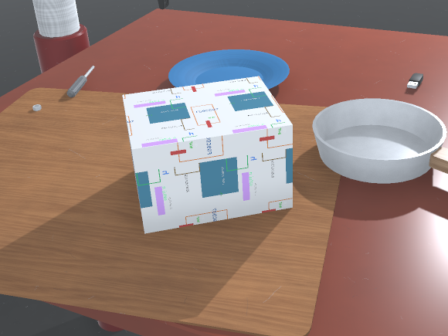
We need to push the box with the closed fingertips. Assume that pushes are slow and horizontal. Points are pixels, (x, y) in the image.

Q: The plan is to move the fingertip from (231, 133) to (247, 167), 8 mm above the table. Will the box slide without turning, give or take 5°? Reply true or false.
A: false
